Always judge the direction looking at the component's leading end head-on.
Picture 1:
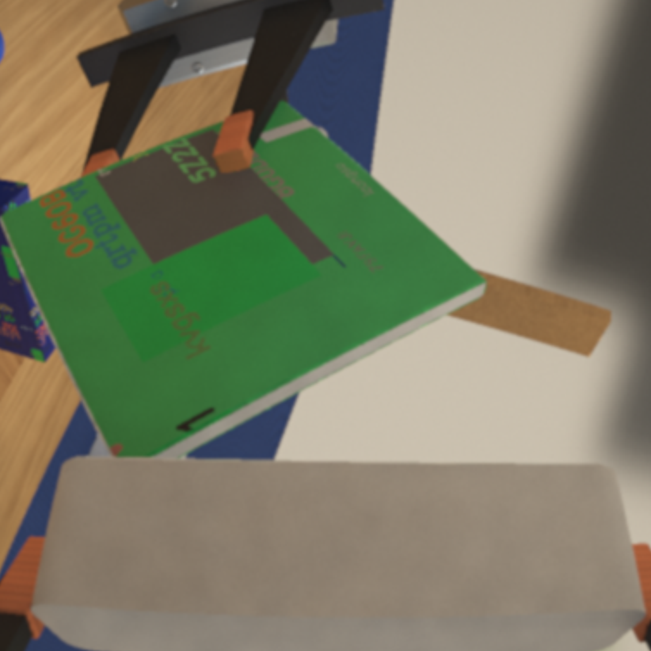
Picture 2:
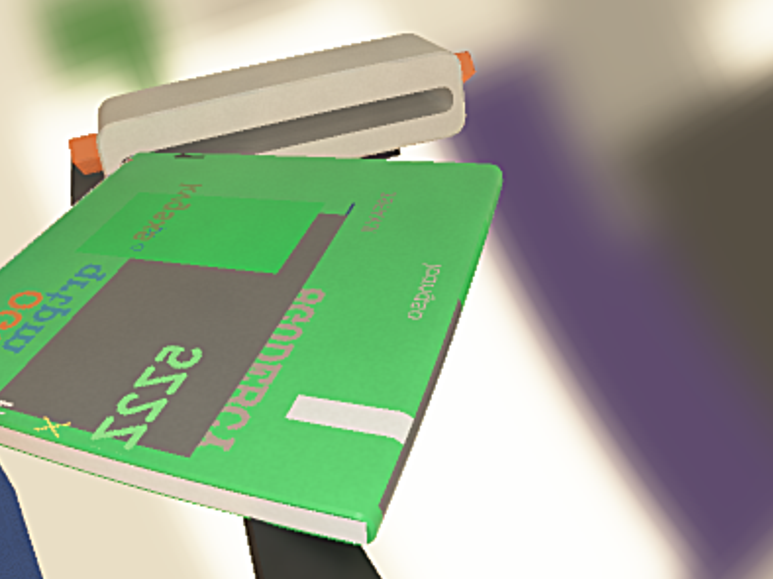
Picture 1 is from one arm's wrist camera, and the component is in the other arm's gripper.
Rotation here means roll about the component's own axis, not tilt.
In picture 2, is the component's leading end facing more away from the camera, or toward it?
Away
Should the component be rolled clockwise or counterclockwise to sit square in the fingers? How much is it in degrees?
Counterclockwise, 17.8 degrees
